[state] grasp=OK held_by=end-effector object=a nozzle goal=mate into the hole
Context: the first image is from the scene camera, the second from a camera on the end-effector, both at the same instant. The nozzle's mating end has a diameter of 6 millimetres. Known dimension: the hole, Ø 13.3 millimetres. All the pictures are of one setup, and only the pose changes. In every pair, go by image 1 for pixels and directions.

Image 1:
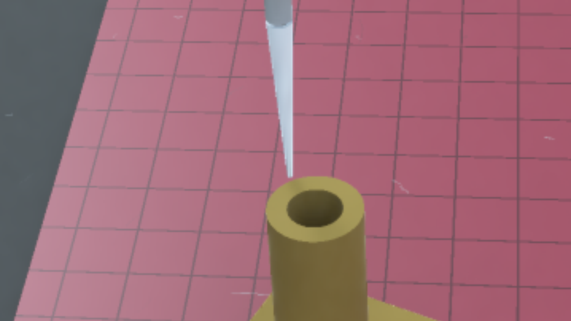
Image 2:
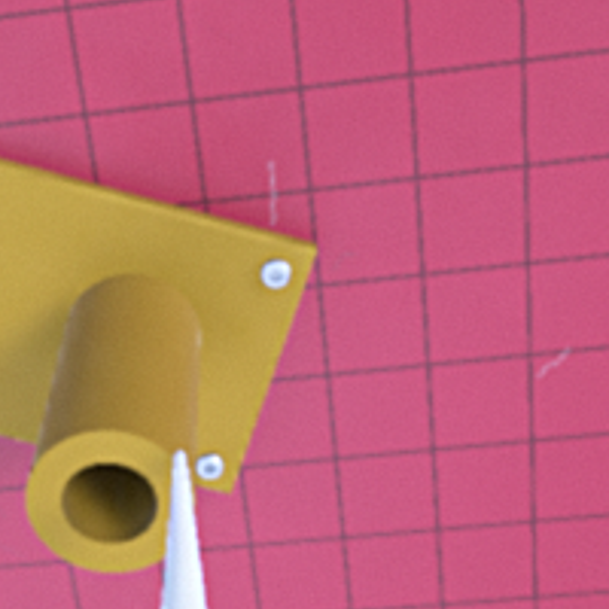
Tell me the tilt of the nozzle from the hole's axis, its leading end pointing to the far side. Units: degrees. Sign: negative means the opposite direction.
-3

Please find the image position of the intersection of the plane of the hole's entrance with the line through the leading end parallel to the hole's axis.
(290, 177)

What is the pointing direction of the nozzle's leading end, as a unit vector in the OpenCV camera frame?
[0.07, 0.80, 0.59]

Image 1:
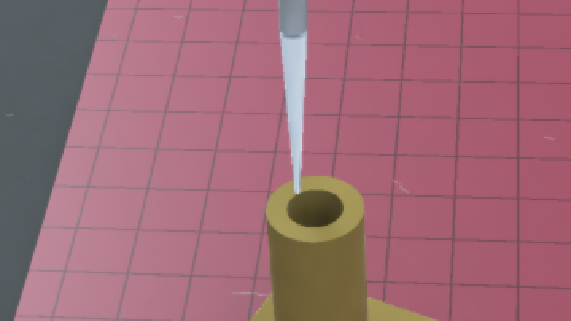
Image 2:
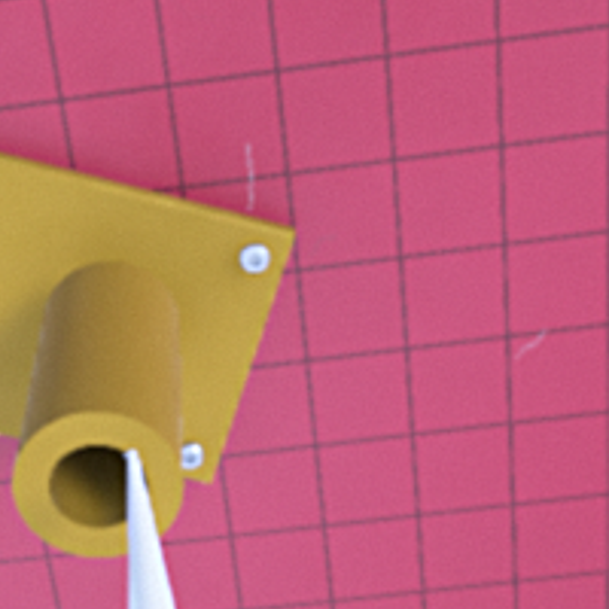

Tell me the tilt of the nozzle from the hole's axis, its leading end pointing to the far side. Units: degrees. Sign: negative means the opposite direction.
-5

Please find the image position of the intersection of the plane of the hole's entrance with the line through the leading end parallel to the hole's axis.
(297, 192)

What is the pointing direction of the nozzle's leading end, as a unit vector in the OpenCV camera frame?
[0.04, 0.83, 0.56]

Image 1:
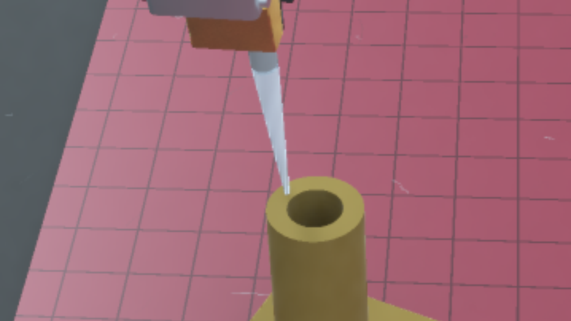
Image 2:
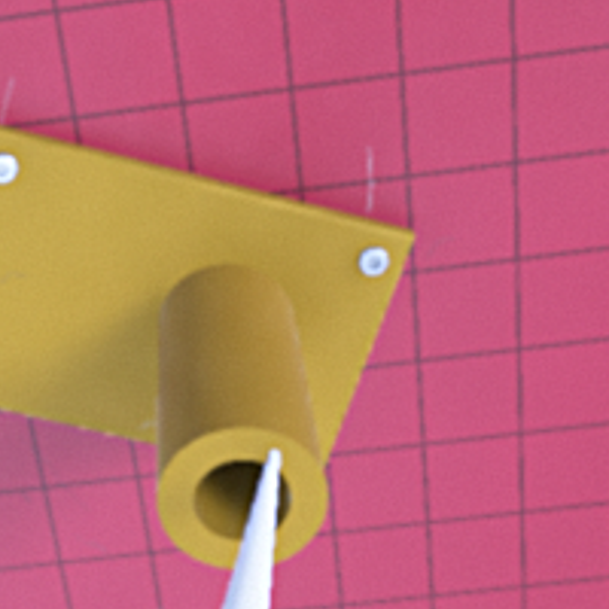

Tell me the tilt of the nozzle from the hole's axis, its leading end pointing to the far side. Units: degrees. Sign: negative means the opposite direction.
9

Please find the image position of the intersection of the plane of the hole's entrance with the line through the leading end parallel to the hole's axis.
(287, 193)

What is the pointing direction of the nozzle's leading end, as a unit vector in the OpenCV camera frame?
[0.13, 0.66, 0.74]

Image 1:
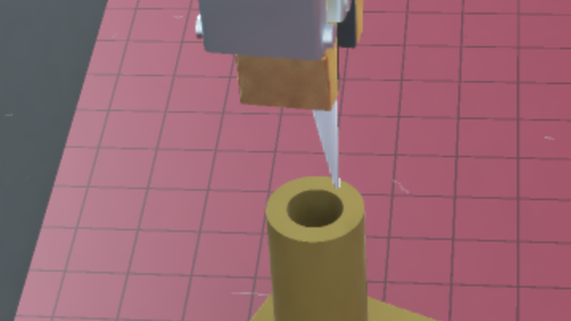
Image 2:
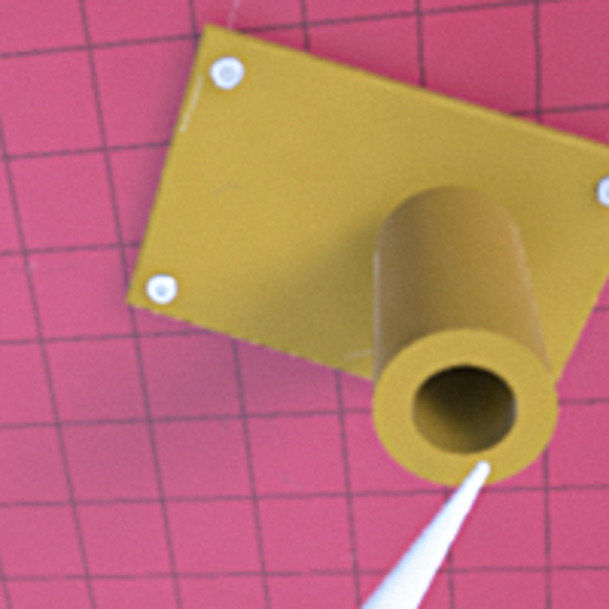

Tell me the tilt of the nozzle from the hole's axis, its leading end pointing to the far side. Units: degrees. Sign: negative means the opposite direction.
22

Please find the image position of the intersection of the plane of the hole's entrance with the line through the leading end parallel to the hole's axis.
(337, 203)

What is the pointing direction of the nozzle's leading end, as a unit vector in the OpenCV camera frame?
[0.12, 0.48, 0.87]

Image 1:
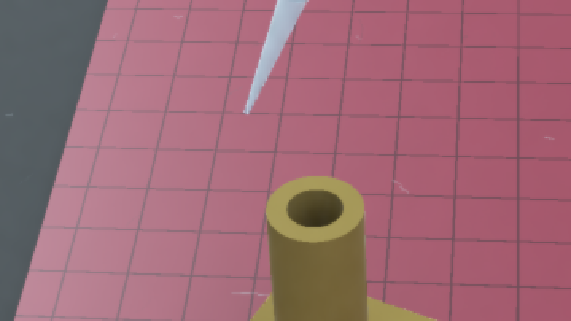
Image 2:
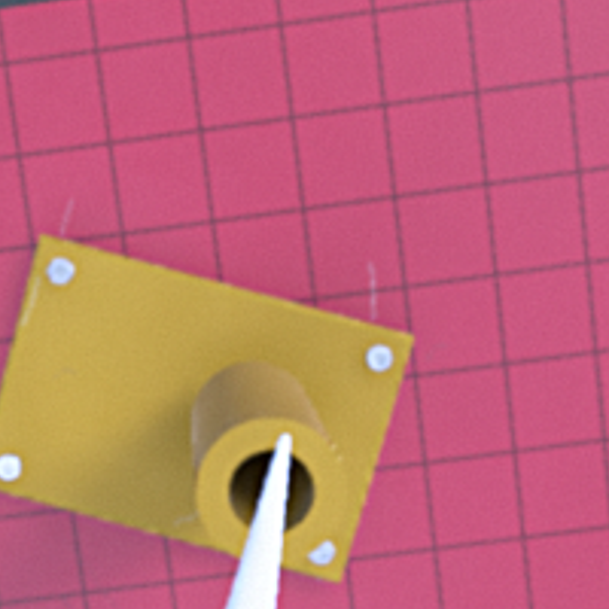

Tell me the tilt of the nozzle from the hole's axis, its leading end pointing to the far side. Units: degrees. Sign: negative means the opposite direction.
16

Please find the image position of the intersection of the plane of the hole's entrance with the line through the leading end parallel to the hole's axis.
(254, 202)

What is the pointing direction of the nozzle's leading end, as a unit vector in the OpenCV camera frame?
[-0.22, 0.57, 0.79]

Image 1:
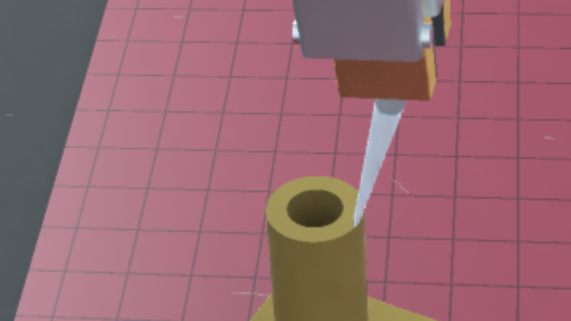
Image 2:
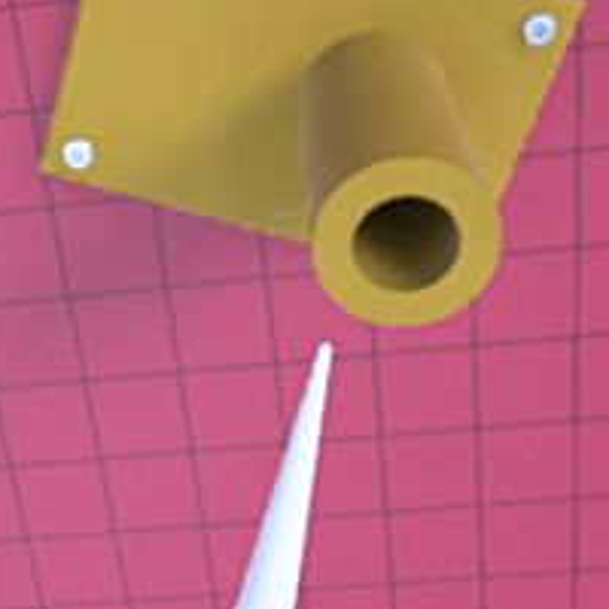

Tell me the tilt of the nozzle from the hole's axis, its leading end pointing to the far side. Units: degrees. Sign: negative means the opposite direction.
14

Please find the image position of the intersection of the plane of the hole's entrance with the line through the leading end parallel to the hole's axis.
(356, 242)

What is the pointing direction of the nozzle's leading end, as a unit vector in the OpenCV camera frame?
[-0.11, 0.60, 0.79]
